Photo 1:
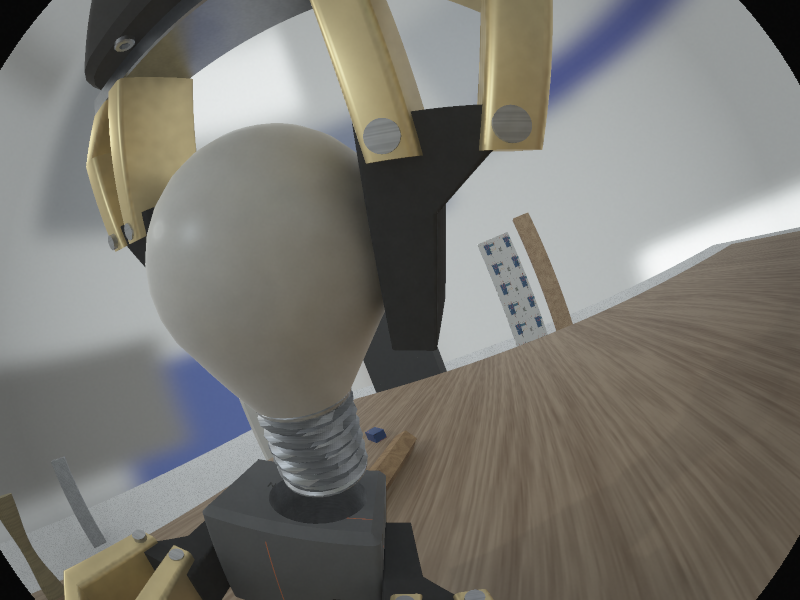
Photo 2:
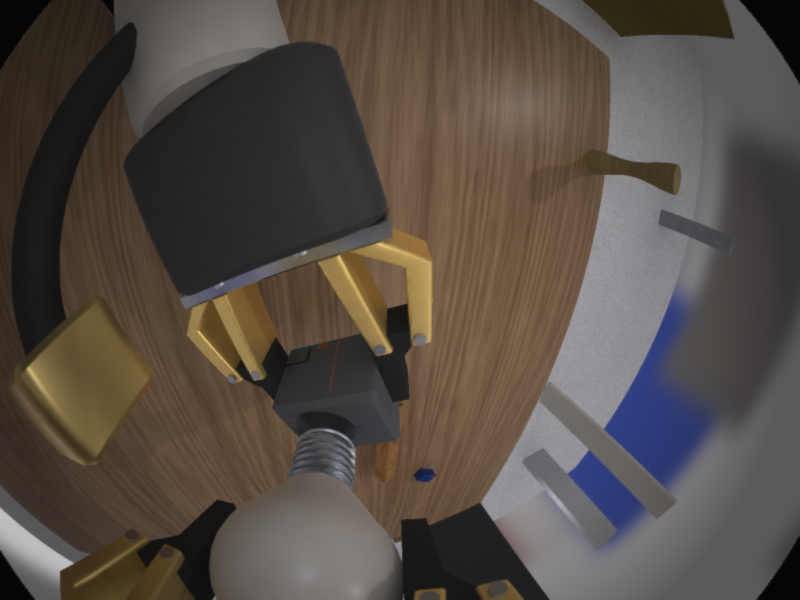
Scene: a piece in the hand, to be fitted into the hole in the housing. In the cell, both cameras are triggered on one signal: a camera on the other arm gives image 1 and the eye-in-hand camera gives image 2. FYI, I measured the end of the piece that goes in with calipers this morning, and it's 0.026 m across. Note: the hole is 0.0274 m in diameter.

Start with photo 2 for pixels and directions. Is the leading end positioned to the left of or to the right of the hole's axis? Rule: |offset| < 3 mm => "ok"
ok
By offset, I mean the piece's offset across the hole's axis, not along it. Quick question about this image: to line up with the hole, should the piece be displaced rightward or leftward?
It should be displaced leftward.
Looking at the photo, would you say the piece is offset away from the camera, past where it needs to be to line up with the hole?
Yes
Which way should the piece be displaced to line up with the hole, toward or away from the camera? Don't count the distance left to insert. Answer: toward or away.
toward
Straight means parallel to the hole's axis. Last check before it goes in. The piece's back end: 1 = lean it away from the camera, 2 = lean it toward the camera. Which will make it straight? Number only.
1
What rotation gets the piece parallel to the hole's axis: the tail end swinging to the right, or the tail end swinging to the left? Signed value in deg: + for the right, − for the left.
2.0
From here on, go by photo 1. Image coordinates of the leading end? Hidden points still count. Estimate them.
(325, 467)
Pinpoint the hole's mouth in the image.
(317, 494)
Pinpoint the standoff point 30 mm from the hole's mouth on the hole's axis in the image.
(310, 392)
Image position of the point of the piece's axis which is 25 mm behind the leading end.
(301, 393)
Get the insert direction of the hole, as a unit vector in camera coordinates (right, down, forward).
[0.00, 1.00, -0.07]
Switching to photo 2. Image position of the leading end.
(326, 447)
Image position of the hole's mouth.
(324, 429)
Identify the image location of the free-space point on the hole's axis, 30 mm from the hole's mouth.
(316, 494)
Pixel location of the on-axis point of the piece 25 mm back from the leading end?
(318, 492)
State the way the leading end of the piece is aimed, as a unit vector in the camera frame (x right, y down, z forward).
[-0.07, -0.29, 0.95]
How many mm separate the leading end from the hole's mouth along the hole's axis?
6.1 mm
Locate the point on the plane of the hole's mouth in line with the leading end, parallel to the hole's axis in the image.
(328, 436)
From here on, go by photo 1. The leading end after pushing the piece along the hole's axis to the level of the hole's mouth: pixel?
(326, 485)
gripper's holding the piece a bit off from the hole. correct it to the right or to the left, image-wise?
to the left
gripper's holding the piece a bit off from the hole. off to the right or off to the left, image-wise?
to the right
